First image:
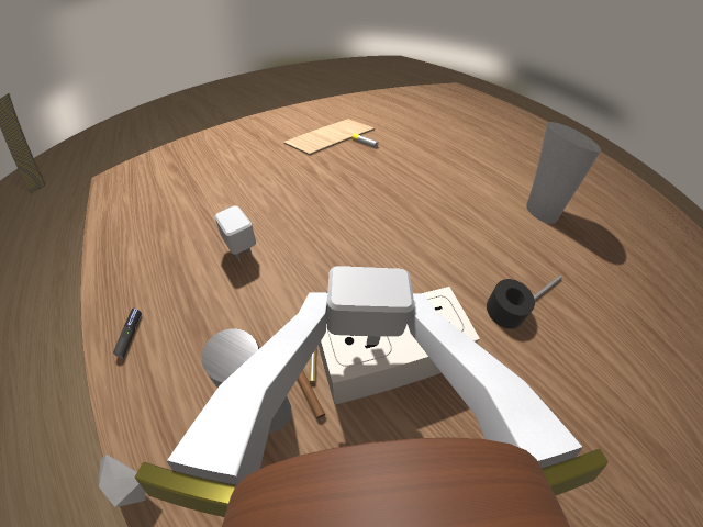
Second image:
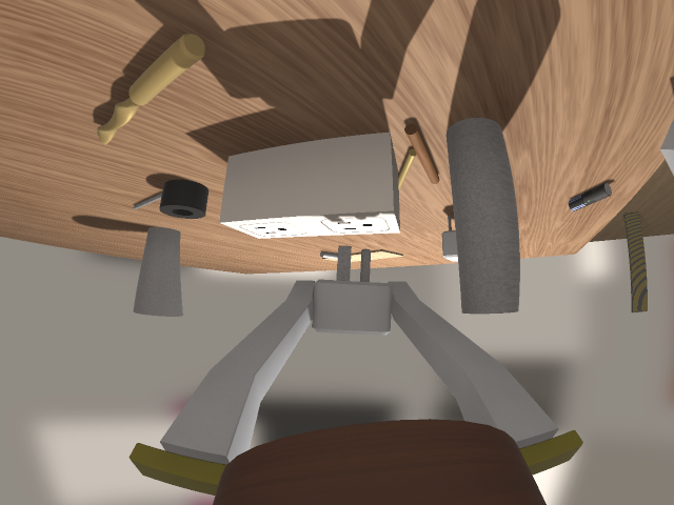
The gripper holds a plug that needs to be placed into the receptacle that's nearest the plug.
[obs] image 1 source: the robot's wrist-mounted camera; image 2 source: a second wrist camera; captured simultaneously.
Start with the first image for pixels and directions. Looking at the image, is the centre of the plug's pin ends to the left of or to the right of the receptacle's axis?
Right
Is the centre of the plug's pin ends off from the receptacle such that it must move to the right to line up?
No
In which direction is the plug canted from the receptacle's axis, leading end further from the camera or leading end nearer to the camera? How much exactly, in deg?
Further, 1 degree
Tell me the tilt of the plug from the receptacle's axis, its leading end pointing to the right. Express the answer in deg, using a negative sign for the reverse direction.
-2
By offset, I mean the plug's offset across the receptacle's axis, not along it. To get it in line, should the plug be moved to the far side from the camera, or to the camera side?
To the far side from the camera, 3.8 mm.
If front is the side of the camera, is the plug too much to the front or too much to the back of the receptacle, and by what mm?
Too much to the front, 3.8 mm.
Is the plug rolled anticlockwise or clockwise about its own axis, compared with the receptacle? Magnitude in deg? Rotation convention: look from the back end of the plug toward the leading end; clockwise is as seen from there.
Clockwise, 16 degrees
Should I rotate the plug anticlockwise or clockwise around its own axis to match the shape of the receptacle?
Anticlockwise
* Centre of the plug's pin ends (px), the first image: [362, 333]
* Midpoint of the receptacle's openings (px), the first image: [359, 338]
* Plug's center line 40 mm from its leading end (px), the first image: [370, 288]
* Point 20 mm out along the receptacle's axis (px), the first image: [360, 320]
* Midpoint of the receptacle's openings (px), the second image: [356, 225]
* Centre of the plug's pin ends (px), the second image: [354, 249]
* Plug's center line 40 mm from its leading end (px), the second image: [350, 328]
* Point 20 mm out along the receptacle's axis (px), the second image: [356, 263]
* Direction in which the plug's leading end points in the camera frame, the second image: [0.06, -0.98, 0.18]
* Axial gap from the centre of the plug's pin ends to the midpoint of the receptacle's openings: 13.2 mm
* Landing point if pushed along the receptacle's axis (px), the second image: [354, 223]
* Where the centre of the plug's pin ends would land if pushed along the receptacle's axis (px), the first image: [361, 344]
